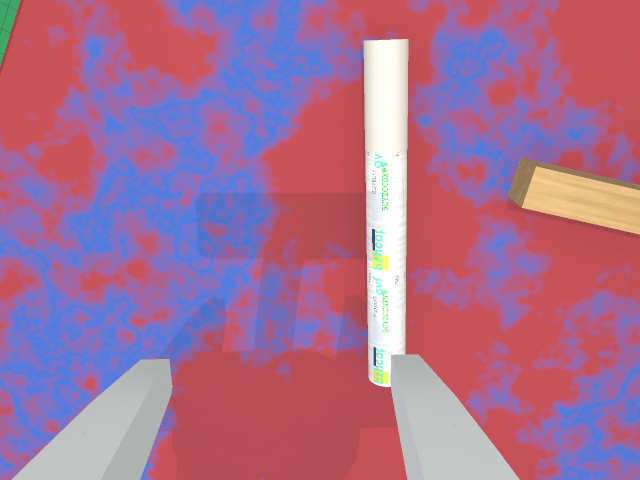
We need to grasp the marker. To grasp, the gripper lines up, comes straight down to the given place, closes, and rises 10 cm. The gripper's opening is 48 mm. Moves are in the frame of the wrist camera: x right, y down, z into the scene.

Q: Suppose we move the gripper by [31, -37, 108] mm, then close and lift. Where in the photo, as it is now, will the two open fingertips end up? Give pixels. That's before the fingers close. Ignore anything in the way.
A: [317, 220] and [437, 218]

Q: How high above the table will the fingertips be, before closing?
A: 8 mm

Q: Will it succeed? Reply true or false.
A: true

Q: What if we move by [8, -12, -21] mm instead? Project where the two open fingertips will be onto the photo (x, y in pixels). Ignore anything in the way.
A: [185, 330] and [447, 325]
